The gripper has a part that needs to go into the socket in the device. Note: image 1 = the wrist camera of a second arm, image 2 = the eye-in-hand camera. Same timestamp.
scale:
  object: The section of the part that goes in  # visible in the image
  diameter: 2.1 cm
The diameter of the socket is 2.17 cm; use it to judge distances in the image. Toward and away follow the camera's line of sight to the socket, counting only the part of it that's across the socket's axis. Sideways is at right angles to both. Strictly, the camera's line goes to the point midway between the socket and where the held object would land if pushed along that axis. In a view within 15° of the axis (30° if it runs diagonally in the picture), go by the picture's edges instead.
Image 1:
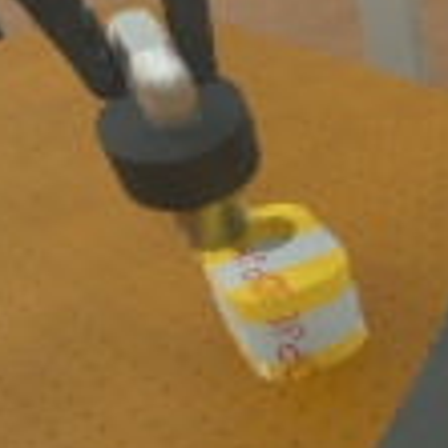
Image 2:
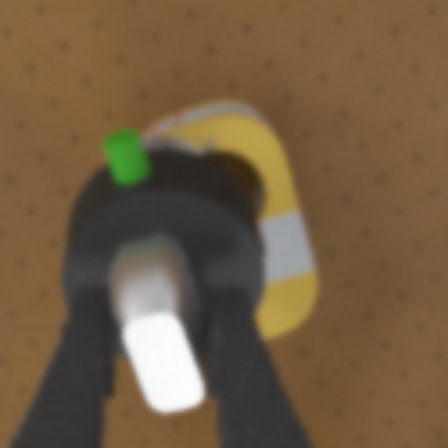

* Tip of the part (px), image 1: (217, 227)
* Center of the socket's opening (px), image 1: (261, 234)
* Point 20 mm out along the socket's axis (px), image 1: (243, 178)
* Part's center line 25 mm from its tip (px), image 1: (193, 167)
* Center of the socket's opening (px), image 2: (218, 197)
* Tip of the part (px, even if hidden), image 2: (163, 176)
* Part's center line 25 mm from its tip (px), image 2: (163, 231)
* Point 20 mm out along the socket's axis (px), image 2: (222, 217)
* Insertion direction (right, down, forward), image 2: [0.01, -0.32, 0.95]
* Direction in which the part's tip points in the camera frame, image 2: [0.00, -0.56, 0.83]
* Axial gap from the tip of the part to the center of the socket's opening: 3 mm
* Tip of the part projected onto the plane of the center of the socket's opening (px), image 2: (163, 174)
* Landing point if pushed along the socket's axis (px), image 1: (220, 235)
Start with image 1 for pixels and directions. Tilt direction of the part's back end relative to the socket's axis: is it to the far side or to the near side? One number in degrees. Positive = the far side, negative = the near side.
-15
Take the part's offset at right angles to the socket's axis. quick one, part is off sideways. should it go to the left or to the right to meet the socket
to the right
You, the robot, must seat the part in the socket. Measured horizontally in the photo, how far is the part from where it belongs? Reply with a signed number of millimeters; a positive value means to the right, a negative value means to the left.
-12 mm
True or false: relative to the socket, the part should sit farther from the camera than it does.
False
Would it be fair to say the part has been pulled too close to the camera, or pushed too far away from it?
pushed
